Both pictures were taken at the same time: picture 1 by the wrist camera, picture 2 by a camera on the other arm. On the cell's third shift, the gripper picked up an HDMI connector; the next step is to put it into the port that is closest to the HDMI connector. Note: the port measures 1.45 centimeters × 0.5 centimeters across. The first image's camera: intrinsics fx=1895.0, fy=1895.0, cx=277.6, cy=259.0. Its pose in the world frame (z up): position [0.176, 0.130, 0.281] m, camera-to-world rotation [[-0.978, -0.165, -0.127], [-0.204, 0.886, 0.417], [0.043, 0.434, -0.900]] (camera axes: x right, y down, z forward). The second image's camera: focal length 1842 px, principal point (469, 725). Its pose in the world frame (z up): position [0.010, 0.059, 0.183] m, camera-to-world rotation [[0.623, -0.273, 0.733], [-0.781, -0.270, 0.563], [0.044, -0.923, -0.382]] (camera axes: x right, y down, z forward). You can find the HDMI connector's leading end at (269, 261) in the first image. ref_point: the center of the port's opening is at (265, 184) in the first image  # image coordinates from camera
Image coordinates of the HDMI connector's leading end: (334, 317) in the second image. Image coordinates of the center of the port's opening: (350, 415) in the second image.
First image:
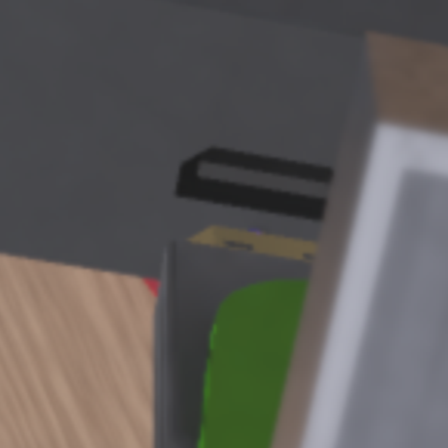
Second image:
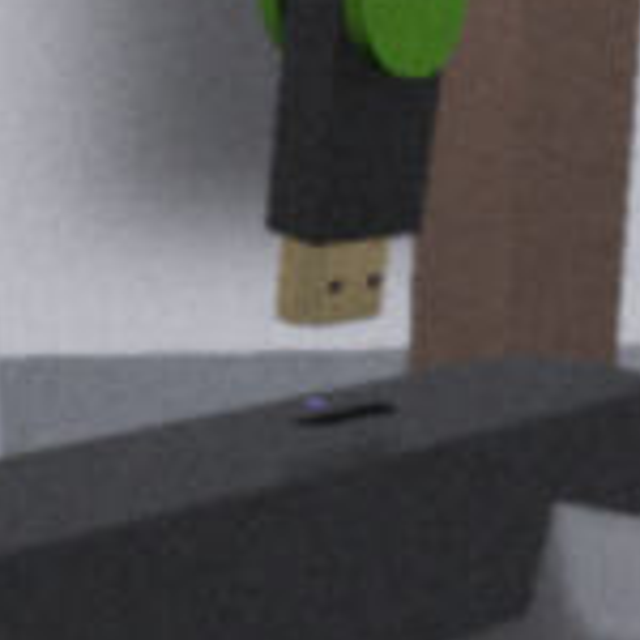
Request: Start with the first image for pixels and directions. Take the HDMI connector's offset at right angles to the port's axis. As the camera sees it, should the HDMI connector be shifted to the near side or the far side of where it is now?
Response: the near side
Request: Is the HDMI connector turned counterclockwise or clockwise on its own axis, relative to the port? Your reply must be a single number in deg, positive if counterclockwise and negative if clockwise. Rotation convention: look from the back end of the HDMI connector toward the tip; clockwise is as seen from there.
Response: 1
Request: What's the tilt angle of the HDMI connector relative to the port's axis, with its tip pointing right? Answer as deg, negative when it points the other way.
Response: -2
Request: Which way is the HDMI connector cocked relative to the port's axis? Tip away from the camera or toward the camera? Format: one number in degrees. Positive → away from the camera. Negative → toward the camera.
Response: 7
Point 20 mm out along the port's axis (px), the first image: (275, 292)
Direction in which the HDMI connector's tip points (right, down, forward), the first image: [-0.06, -0.32, 0.95]
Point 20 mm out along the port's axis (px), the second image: (353, 225)
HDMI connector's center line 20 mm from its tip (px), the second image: (356, 125)
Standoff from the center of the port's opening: 10.2 mm
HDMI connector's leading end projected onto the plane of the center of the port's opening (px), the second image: (332, 412)
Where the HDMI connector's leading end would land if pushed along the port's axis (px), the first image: (264, 208)
